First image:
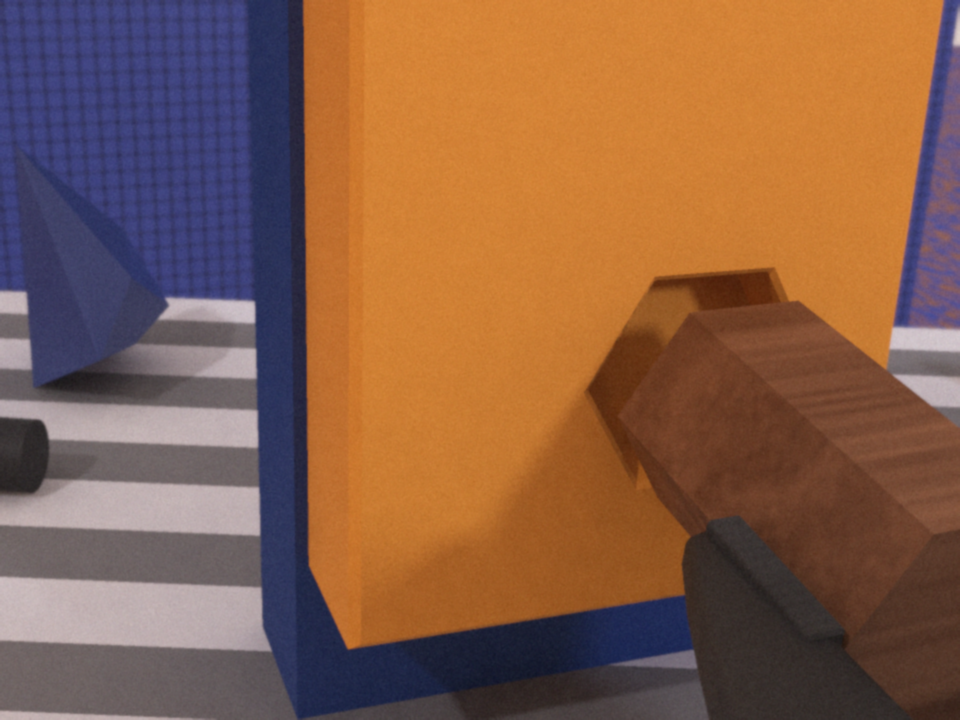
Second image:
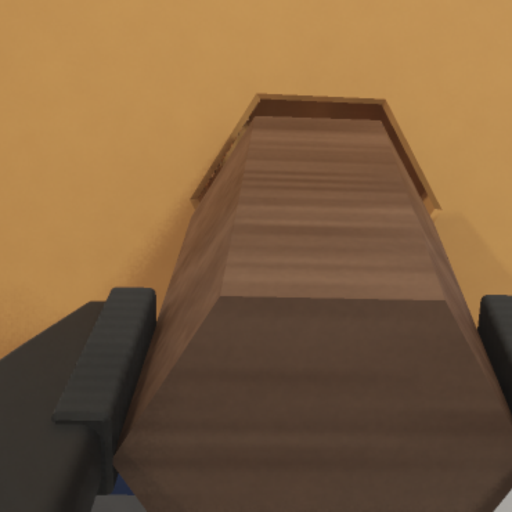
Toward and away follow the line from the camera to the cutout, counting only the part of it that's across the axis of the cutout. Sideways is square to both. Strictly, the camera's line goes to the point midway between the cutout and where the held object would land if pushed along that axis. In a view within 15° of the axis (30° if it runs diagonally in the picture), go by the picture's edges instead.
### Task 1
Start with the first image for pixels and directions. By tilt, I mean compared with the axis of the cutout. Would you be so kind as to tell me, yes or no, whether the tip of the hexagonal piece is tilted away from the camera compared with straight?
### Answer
No

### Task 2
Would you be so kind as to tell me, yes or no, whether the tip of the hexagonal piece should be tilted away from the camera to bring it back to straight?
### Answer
Yes

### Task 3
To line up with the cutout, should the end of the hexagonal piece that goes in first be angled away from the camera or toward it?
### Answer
away

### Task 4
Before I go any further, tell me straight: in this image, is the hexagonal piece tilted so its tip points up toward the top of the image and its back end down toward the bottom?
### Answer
Yes

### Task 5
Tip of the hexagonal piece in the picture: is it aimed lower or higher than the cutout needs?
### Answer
higher

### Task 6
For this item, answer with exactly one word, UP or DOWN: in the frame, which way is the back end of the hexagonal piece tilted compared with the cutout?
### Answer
DOWN
